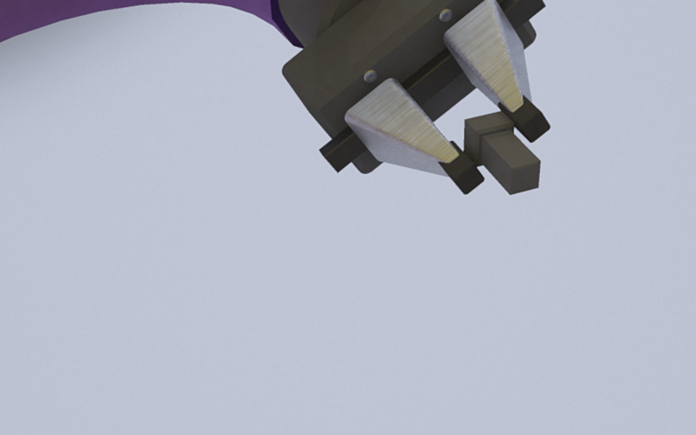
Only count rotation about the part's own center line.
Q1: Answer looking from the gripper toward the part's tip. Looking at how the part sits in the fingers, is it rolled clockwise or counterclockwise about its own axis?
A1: counterclockwise
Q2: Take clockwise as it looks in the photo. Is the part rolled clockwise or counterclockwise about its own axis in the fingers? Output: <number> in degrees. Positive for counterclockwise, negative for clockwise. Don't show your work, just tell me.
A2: -31
